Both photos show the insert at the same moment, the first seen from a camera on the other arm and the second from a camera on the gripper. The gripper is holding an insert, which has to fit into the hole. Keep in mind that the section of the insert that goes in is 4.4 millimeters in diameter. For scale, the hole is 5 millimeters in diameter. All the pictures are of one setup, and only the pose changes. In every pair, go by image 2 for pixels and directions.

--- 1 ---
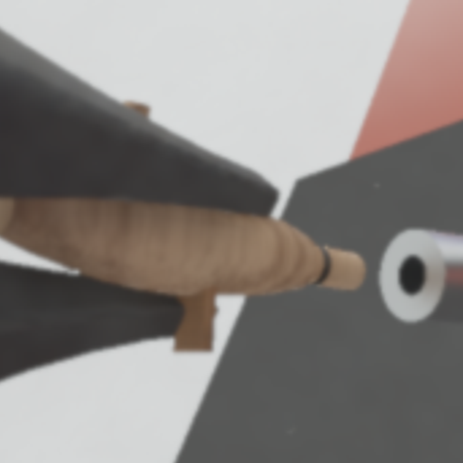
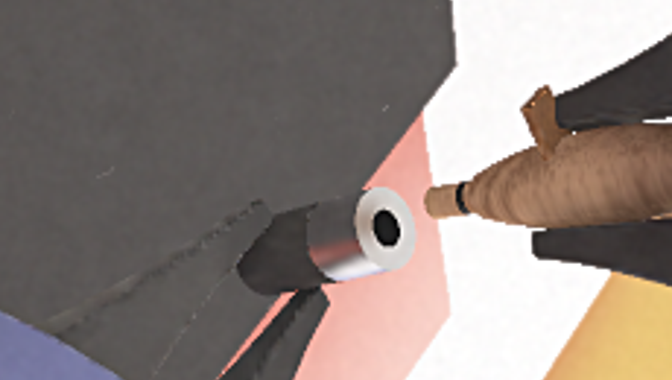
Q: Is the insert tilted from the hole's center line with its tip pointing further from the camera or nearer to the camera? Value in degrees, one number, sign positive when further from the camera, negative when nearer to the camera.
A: -0.5

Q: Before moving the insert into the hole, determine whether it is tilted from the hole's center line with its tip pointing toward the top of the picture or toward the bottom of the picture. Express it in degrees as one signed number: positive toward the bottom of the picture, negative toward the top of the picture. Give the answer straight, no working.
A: -4.0

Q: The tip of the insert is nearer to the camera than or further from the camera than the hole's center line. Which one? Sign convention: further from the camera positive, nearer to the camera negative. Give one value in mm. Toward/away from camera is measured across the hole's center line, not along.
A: 4.3
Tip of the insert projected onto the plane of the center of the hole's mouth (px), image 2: (405, 210)

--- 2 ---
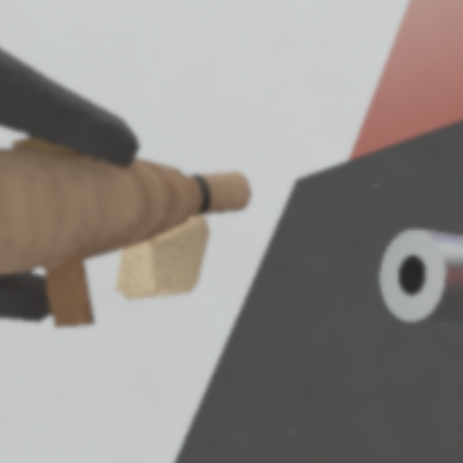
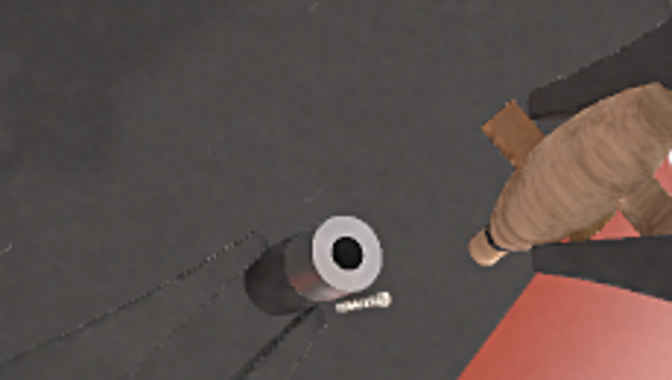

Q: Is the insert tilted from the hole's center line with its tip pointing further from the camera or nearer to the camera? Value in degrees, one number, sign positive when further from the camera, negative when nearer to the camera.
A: 3.4

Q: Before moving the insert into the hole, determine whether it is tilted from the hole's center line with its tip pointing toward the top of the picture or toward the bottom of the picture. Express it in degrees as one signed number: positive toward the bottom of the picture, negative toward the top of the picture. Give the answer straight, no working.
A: 10.3

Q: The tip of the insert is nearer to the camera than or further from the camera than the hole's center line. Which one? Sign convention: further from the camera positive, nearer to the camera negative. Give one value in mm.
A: 7.0
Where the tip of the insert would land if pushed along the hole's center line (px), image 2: (402, 277)

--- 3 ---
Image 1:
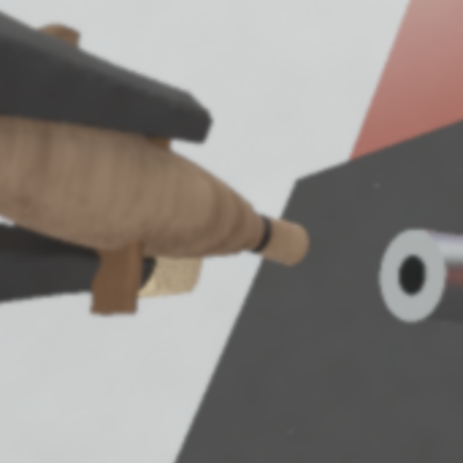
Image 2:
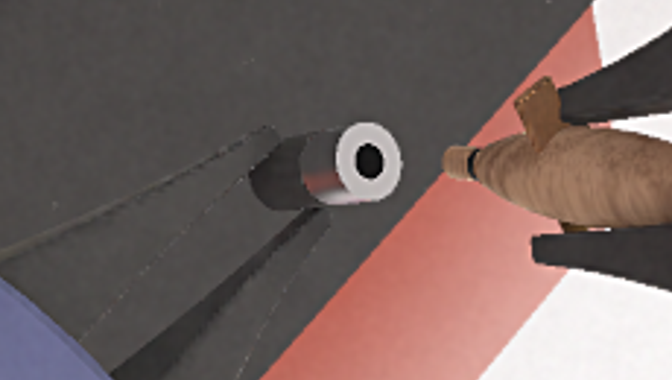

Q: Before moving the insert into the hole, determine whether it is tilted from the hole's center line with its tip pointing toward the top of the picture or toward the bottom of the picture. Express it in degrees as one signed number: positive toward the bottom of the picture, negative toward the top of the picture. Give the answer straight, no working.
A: -8.9

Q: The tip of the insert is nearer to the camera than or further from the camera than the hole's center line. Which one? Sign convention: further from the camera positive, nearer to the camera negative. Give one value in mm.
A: 0.7
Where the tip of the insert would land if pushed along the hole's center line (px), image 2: (375, 173)

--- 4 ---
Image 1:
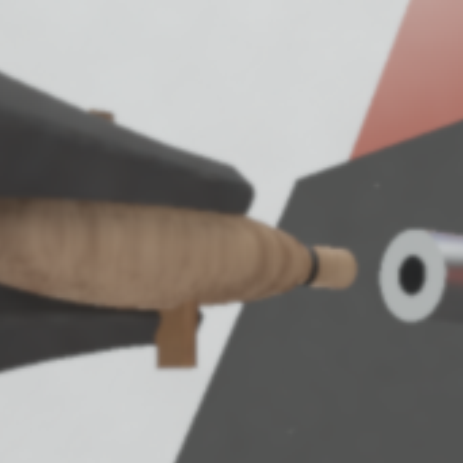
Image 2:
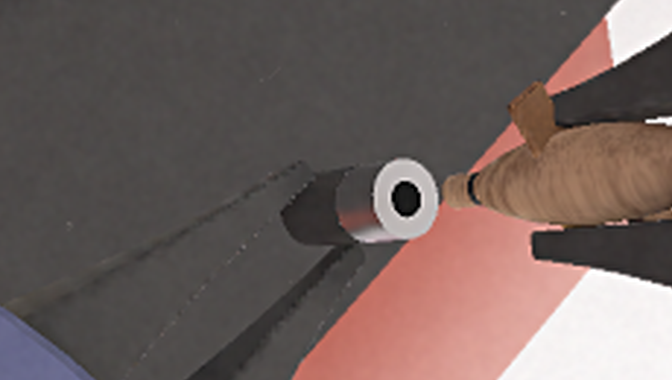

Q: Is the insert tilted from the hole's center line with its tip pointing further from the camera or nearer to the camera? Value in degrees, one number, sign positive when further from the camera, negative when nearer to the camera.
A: 0.0

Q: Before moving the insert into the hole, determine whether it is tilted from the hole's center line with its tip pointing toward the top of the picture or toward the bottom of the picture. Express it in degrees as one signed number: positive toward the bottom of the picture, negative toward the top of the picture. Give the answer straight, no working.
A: 0.0
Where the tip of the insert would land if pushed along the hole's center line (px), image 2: (406, 198)
